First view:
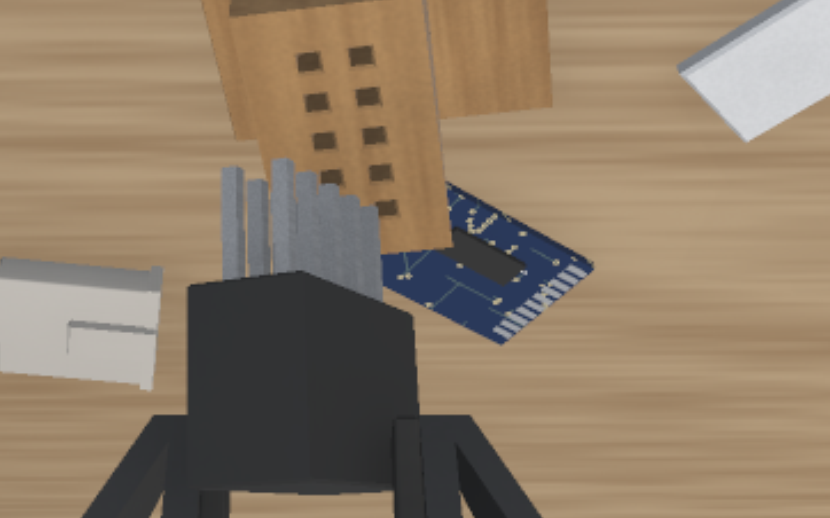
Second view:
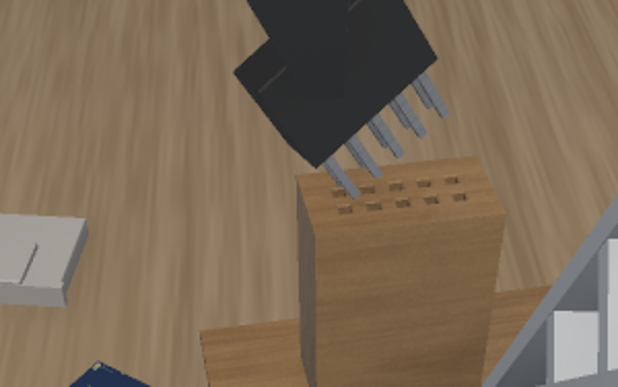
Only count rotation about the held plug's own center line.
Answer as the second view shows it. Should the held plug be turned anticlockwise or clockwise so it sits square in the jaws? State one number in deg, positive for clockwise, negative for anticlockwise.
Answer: 24.6

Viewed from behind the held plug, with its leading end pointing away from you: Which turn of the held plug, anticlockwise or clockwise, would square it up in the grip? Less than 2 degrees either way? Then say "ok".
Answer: Clockwise

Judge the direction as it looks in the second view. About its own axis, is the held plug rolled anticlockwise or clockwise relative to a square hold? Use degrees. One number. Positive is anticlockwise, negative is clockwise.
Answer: 24.6
